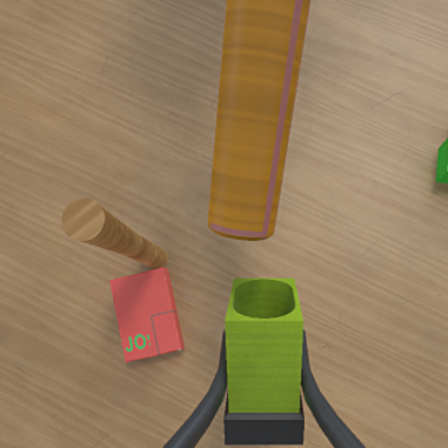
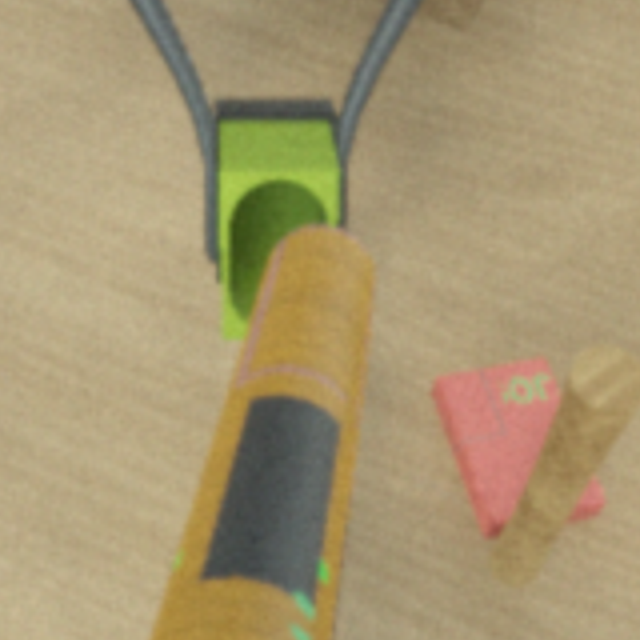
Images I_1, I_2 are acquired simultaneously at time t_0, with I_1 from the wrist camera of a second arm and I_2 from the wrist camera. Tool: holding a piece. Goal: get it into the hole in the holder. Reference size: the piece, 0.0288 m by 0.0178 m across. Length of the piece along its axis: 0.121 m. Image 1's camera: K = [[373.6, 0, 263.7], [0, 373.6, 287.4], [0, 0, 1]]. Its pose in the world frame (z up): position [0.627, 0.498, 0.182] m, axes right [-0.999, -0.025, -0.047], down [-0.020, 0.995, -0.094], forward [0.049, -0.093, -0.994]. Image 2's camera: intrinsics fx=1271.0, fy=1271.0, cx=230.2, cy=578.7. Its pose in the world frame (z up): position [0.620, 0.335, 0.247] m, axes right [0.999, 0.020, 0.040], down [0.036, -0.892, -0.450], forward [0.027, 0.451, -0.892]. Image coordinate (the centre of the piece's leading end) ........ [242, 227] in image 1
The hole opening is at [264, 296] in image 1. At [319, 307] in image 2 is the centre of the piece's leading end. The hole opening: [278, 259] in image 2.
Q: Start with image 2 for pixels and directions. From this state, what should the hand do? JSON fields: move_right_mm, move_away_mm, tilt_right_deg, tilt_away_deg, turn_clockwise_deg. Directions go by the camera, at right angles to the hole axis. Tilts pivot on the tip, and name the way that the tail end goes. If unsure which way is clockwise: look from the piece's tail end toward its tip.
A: {"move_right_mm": -6.1, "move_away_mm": -0.9, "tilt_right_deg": 8, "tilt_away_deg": 1, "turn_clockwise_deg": -1}
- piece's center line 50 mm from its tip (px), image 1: [268, 13]
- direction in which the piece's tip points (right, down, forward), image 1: [-0.14, 0.91, 0.38]
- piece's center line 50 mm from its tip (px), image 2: [288, 455]
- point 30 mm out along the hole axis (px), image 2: [284, 329]
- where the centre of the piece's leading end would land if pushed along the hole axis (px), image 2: [312, 259]
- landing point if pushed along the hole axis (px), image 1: [243, 296]
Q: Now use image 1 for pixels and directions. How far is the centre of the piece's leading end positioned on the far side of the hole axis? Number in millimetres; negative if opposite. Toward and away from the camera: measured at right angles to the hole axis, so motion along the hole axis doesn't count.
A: 0.3
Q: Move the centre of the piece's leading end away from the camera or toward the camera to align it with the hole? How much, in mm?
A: toward, 0.3 mm
